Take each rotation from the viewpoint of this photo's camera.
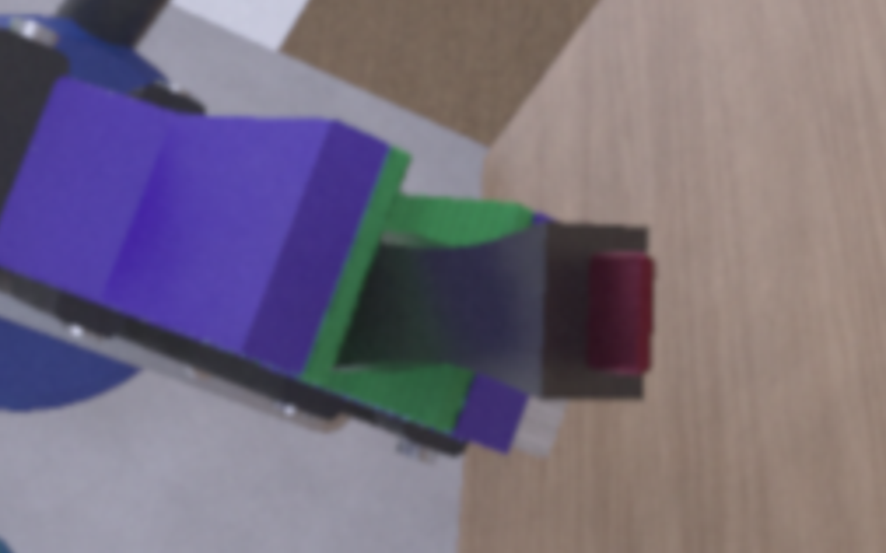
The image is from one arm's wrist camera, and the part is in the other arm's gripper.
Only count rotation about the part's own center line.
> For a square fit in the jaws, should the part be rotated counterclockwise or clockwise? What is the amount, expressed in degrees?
clockwise, 19°

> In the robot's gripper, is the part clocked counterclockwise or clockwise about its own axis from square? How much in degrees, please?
counterclockwise, 19°
